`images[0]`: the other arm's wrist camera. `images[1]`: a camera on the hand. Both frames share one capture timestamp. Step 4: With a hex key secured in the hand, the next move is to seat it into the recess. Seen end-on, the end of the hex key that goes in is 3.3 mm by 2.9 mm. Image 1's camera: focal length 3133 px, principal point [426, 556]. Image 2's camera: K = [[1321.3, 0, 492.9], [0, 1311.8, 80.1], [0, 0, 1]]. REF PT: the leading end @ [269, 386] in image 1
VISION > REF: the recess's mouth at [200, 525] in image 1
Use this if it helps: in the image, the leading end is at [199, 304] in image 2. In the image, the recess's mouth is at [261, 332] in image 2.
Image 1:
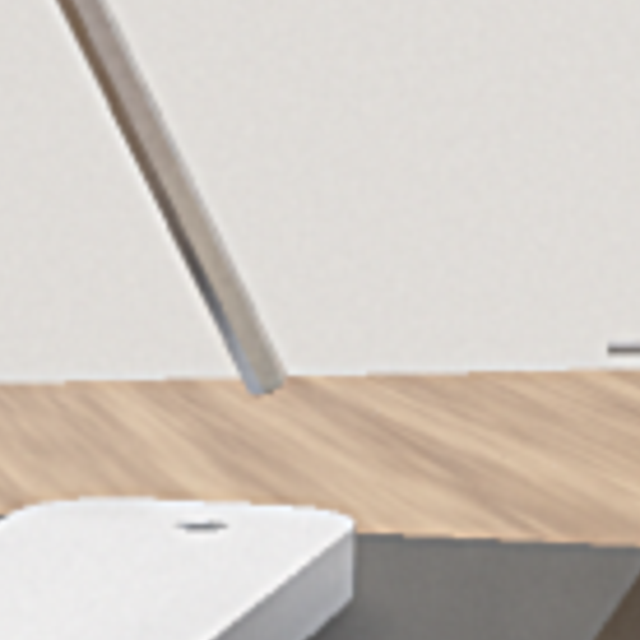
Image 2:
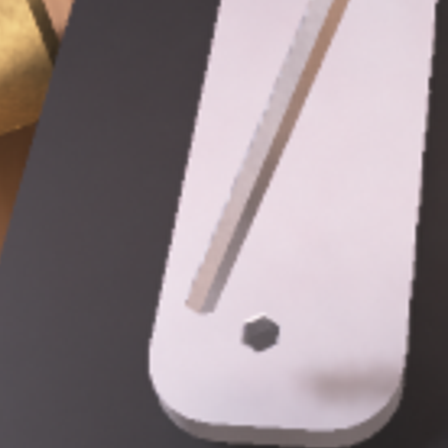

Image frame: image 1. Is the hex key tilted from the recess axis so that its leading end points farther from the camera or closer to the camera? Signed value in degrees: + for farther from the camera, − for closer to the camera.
+17
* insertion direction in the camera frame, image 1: [-0.01, 0.98, 0.19]
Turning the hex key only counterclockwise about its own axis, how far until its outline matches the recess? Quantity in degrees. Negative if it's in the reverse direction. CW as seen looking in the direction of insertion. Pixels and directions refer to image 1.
-1
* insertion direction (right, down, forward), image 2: [-0.06, 0.56, 0.82]
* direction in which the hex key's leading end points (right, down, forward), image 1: [0.38, 0.81, 0.44]
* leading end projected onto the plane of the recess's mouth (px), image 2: [212, 346]
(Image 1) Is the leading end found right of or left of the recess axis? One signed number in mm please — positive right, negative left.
+5.2
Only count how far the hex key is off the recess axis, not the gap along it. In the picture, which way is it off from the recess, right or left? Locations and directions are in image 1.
right
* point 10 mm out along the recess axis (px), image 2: [252, 292]
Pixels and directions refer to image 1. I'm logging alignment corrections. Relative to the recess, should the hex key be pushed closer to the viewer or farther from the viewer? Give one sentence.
It should be pushed closer to the viewer.
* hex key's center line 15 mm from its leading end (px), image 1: [186, 216]
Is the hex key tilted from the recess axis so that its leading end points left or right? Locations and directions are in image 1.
right
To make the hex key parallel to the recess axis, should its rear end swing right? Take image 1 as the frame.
yes
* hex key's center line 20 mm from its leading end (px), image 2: [262, 156]
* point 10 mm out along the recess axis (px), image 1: [200, 395]
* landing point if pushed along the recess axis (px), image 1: [268, 524]
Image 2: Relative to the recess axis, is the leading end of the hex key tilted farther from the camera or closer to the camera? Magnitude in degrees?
13° closer
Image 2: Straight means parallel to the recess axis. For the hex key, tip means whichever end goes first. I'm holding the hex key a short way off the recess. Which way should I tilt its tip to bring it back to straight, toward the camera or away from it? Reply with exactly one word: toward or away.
away
